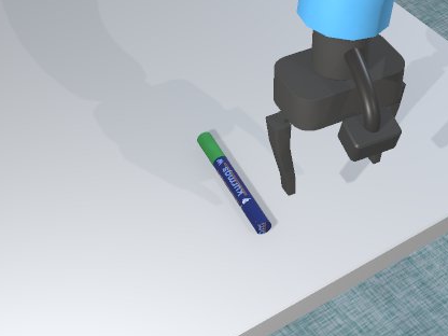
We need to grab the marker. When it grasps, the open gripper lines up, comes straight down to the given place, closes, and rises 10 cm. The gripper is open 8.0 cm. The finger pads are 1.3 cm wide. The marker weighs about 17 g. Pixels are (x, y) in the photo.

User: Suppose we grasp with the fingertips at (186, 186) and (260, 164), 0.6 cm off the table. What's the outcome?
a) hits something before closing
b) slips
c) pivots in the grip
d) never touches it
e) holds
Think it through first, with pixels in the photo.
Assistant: Way in: clear.
The fingers overlap it by 1.0 cm from their tips.
Width at the pads: 1.6 cm
Once gripped, the pads press on it head-on.
Weight: about 17 g
Center of mass: (232, 180), 1.3 cm horizontally from the middle of where it's gripped
The pads can hold that.
Answer: e
